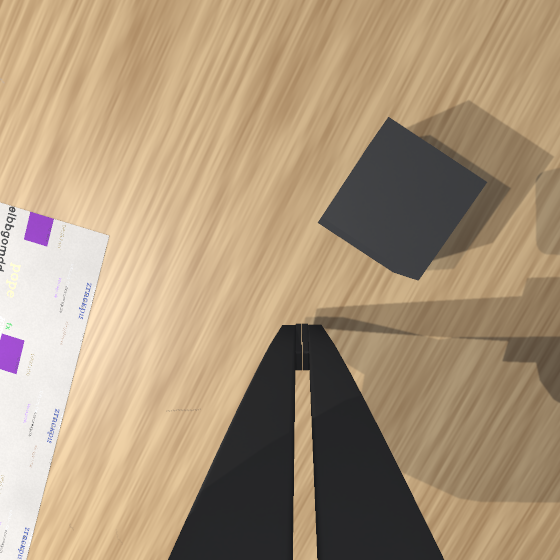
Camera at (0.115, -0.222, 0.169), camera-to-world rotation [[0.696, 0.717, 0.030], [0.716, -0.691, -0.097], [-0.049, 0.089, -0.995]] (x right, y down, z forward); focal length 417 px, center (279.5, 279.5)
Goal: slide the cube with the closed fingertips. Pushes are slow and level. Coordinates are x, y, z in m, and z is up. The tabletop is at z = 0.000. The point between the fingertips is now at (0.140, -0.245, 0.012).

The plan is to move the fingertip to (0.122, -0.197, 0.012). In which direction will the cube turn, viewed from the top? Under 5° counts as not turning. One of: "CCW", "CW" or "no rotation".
CW

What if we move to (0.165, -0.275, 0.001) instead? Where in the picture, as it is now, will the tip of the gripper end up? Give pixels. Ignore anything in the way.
(292, 417)

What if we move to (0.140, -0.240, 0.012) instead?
(312, 321)

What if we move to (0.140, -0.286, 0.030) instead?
(216, 422)
